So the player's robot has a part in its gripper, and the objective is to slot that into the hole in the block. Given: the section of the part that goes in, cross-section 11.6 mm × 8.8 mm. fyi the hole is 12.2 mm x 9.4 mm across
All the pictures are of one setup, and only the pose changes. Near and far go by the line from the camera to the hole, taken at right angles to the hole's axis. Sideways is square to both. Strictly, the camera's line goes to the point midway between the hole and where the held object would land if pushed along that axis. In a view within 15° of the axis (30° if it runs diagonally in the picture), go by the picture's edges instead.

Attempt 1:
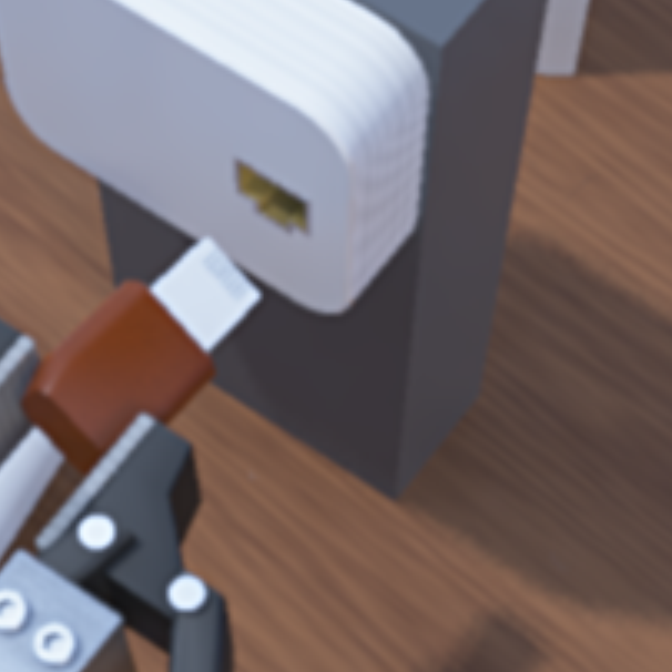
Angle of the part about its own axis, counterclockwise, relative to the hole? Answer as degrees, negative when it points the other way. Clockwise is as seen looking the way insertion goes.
-29

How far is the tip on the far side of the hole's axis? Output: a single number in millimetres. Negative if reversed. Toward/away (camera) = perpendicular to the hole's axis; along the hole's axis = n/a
5

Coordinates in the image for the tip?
(225, 273)

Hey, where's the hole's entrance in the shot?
(272, 196)

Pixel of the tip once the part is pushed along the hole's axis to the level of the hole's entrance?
(273, 218)

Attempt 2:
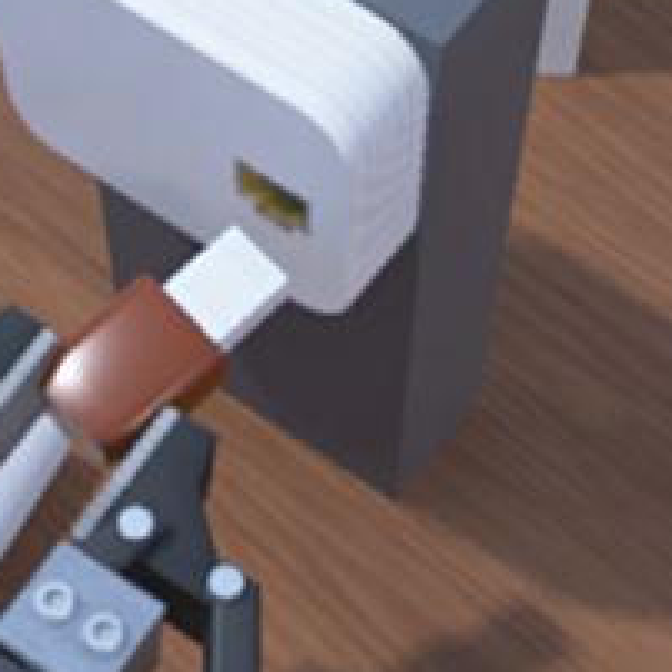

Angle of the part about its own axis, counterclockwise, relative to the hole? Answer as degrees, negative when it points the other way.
-7

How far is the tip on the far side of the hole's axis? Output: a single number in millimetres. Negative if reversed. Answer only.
3

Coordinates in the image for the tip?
(261, 261)

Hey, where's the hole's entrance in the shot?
(272, 196)

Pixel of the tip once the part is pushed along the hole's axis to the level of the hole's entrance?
(291, 226)

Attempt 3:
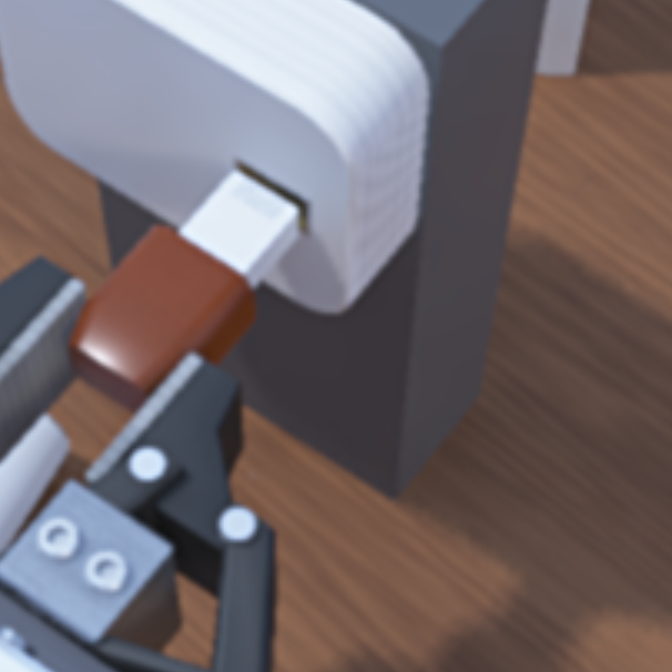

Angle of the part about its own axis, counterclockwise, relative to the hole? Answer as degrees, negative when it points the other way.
0

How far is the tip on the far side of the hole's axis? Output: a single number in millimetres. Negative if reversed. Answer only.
0

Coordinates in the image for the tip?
(267, 202)

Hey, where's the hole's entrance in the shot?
(272, 196)

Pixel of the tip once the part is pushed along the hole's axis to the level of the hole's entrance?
(272, 196)

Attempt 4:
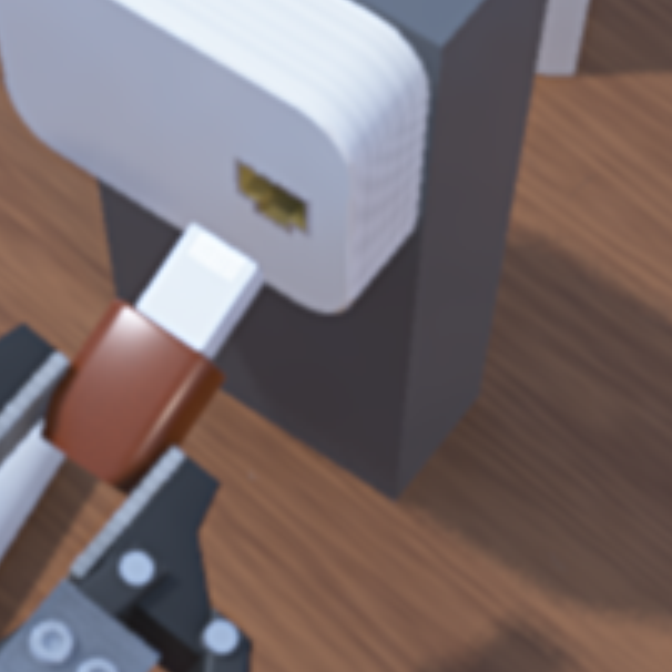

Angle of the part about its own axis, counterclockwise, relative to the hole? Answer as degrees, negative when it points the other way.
-2

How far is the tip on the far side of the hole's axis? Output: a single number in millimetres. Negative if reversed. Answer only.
-3

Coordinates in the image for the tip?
(229, 250)

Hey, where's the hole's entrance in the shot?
(272, 196)

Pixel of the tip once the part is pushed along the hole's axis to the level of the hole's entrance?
(281, 192)

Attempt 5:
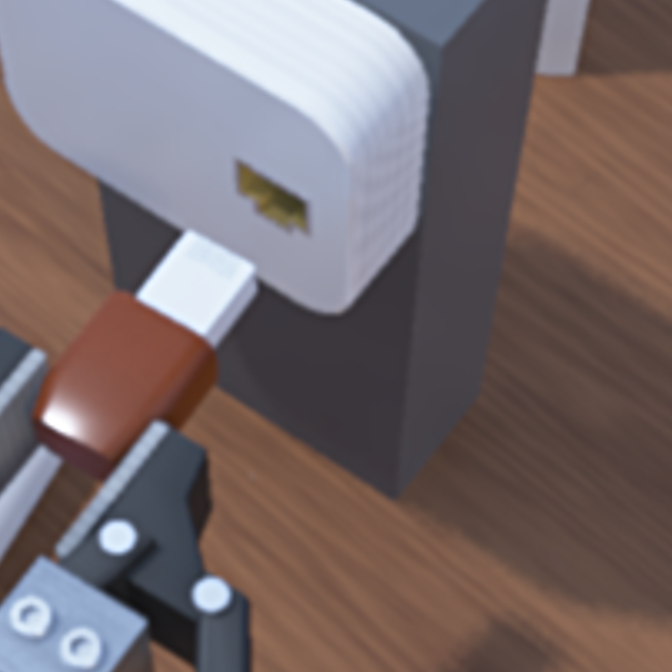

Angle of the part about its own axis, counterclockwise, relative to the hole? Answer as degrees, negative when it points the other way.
0

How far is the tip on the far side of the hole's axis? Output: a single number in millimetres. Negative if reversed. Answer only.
1

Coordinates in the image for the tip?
(223, 260)

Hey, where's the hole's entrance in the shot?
(272, 196)

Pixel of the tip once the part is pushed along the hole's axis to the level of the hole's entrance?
(273, 203)

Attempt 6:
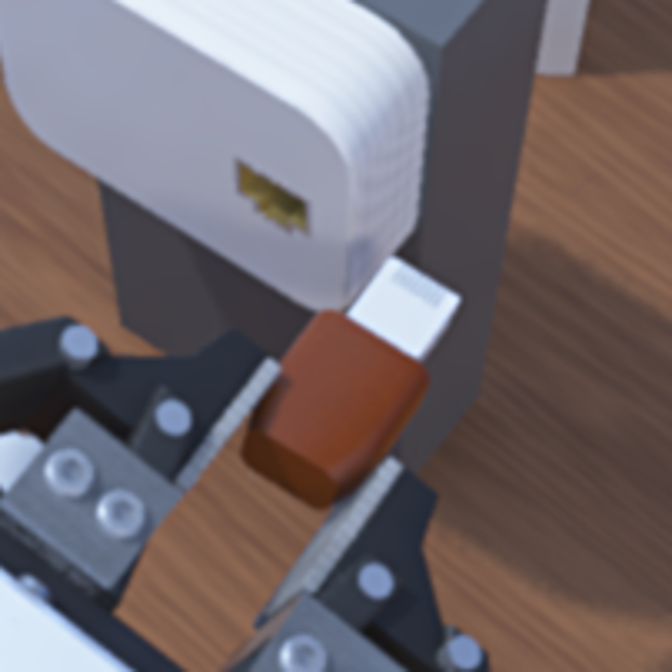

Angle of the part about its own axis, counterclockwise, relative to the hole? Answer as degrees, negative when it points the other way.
-8

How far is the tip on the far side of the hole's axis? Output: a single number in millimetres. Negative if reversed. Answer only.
-11

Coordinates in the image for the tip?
(420, 290)

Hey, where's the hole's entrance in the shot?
(272, 196)

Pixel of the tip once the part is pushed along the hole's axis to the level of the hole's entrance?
(424, 285)

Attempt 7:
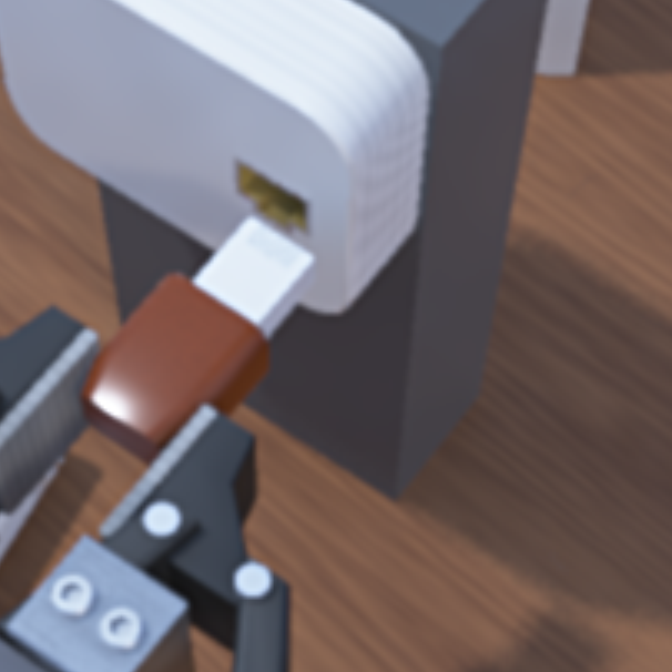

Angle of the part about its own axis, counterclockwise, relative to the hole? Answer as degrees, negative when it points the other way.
0

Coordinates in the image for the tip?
(283, 249)

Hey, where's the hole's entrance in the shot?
(272, 196)

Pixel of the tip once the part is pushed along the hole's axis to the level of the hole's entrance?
(308, 220)

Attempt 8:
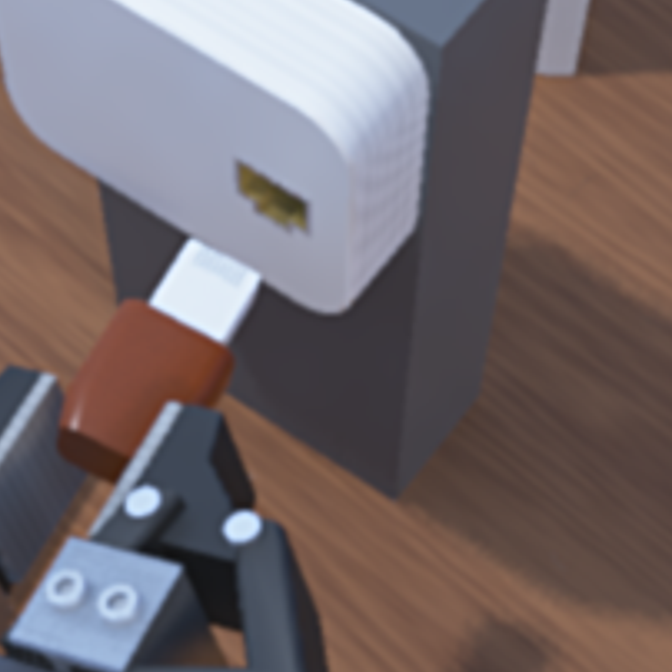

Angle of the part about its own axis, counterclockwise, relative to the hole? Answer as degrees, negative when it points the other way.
-9

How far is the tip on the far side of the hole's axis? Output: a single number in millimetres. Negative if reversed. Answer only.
4

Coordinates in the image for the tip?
(222, 268)

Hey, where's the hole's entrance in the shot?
(272, 196)

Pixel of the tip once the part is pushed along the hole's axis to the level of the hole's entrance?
(272, 212)
